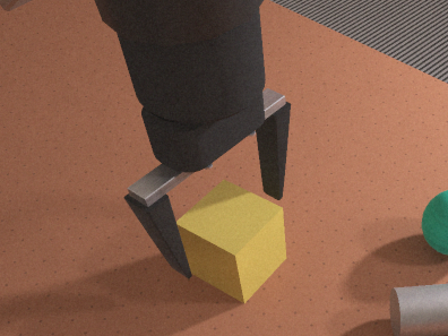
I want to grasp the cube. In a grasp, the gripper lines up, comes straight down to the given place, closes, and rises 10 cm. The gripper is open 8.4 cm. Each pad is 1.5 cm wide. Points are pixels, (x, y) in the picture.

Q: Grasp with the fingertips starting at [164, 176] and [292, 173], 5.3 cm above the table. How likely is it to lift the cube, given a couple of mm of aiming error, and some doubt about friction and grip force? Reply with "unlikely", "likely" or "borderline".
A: unlikely
